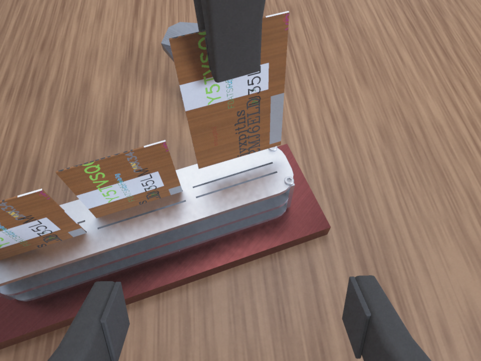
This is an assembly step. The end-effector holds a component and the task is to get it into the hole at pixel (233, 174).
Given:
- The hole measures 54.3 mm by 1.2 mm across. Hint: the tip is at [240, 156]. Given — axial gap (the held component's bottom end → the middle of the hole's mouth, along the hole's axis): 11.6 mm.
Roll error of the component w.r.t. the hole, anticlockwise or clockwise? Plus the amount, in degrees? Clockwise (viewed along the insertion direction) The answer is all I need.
0 degrees
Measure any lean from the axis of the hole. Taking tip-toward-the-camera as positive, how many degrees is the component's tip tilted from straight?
6 degrees
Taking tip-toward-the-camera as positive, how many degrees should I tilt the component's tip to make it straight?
-6 degrees
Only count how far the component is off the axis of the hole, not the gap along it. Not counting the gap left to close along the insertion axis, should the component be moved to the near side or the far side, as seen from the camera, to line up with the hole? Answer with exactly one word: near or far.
near
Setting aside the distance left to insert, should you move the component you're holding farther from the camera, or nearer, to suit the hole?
Nearer
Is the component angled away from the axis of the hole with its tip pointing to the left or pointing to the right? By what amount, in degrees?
1 degree right
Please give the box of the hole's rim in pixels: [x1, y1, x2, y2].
[194, 162, 271, 187]
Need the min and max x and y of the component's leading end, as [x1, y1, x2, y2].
[200, 144, 278, 168]
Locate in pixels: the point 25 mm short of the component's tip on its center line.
[238, 127]
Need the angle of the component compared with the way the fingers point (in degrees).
6
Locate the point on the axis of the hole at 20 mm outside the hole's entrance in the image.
[232, 157]
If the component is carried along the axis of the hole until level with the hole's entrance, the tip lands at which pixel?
[240, 166]
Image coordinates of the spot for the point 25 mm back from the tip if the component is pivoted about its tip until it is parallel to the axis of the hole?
[239, 131]
